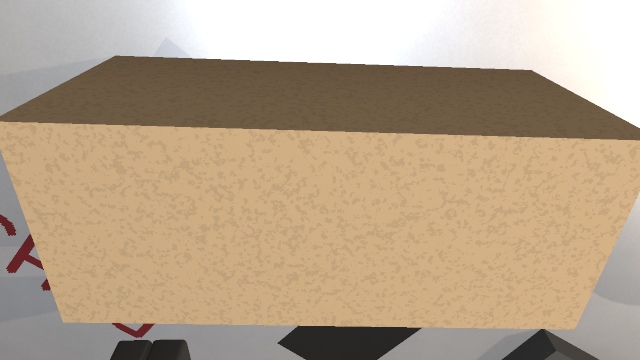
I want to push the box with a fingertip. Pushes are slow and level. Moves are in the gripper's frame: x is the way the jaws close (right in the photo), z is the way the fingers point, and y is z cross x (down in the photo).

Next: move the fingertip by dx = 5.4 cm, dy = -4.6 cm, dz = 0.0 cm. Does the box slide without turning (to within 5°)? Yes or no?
Yes
